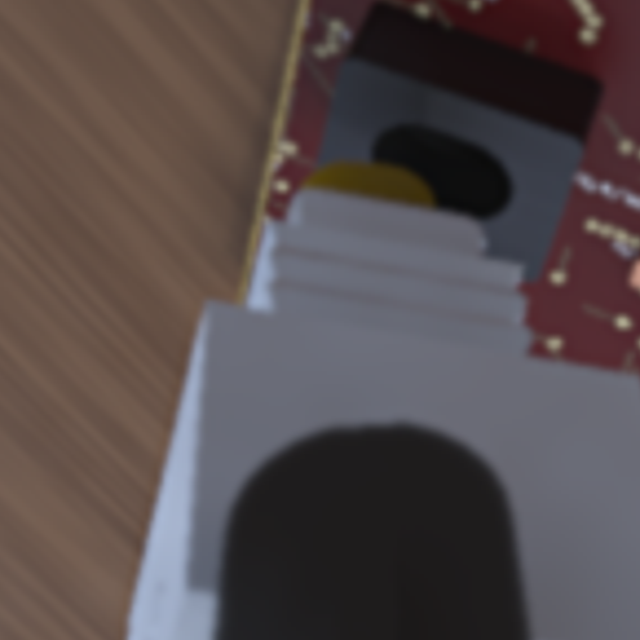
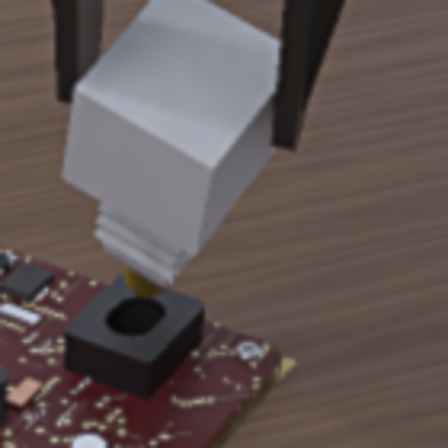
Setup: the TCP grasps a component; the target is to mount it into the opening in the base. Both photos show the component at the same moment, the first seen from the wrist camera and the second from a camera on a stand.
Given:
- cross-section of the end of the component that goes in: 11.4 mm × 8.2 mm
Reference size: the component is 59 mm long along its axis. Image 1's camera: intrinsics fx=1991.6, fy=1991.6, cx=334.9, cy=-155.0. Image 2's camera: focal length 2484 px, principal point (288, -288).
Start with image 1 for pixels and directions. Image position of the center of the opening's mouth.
(441, 173)

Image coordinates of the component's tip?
(365, 203)

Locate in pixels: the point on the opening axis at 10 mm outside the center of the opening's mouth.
(406, 255)

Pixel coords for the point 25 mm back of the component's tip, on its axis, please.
(374, 401)

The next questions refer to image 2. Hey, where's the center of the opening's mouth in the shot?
(135, 316)

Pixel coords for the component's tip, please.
(151, 273)

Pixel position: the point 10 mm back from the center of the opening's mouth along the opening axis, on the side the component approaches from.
(137, 269)

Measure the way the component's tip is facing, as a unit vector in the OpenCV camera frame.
[-0.15, 0.71, 0.68]

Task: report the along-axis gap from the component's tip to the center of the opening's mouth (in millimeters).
6 mm

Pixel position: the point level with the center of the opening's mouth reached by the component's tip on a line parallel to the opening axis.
(149, 303)

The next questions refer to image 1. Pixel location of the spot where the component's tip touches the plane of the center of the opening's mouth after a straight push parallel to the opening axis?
(389, 151)

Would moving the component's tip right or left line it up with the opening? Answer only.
right

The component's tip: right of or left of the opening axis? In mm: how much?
left, 5 mm

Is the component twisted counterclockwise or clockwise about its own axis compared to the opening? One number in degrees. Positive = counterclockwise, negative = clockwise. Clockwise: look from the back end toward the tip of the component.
-1

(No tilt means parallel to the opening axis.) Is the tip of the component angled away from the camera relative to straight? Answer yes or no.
yes

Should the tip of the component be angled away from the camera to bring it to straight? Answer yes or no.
no

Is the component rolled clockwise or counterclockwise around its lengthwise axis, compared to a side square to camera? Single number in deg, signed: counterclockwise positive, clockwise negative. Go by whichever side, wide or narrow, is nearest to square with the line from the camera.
-15

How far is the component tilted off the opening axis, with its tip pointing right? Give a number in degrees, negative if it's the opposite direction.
-15

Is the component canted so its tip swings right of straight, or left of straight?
Left

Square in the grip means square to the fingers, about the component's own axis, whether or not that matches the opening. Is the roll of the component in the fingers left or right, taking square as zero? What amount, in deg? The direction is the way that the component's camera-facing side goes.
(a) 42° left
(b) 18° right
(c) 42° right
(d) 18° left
b

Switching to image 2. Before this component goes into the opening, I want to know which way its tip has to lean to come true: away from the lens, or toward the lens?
Toward the lens
